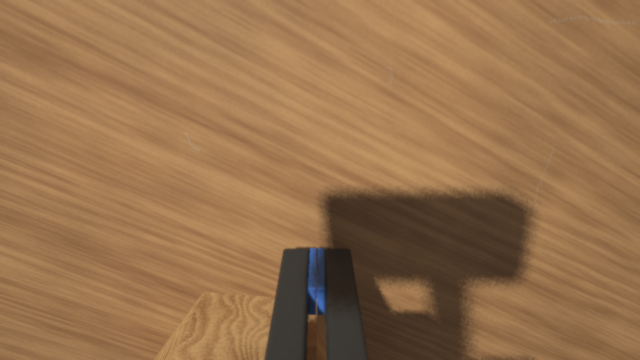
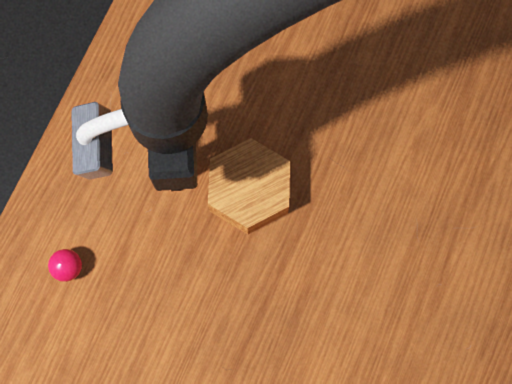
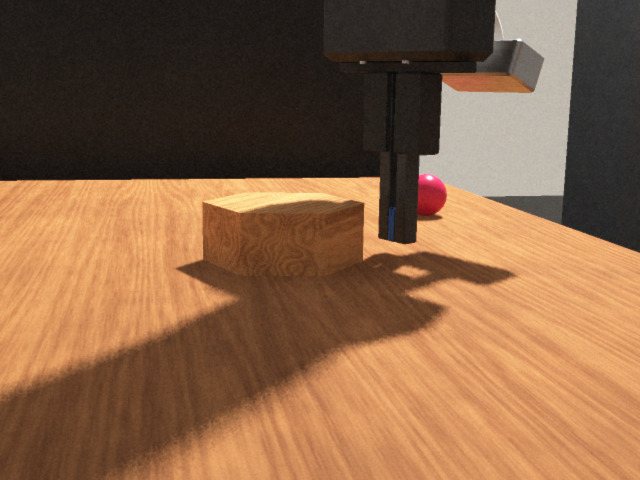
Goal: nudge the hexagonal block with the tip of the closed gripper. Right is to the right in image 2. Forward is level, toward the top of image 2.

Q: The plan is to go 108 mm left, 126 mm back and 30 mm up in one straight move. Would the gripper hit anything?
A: No.
